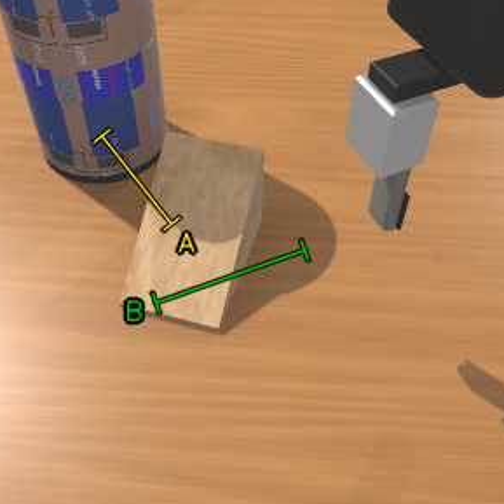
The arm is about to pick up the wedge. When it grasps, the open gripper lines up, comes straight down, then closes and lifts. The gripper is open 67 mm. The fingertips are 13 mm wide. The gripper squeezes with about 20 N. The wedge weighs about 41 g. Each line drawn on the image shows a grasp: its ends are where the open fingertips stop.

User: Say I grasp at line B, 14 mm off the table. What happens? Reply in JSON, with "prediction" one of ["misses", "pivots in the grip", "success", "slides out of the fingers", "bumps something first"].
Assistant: {"prediction": "slides out of the fingers"}
